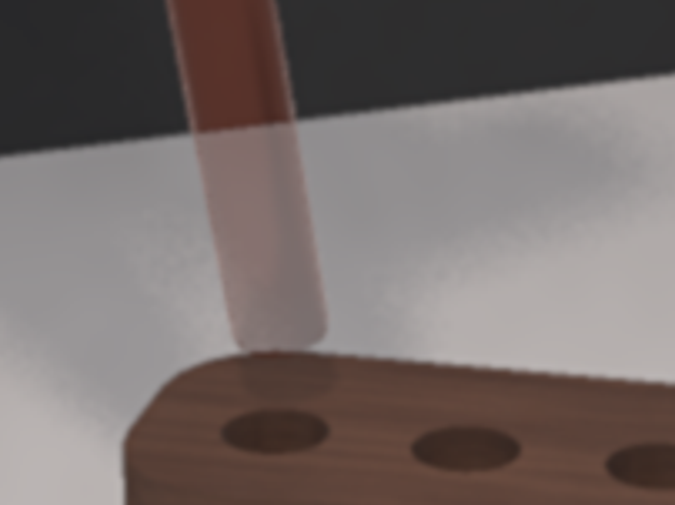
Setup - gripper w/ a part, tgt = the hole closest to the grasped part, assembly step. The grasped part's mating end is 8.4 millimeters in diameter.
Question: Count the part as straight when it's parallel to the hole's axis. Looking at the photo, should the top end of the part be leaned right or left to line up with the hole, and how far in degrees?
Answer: Right, 8°
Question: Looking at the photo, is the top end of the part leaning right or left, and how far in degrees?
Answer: Left, 8°
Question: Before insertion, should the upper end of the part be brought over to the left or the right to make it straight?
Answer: right
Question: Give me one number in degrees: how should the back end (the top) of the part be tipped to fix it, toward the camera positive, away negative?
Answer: -5°
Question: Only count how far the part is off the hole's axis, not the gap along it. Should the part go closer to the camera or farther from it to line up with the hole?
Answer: Closer
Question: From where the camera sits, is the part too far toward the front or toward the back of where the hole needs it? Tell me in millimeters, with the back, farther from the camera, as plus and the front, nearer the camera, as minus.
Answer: +2.2 mm
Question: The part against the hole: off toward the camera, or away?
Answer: away
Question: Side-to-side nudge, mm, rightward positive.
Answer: -0.8 mm
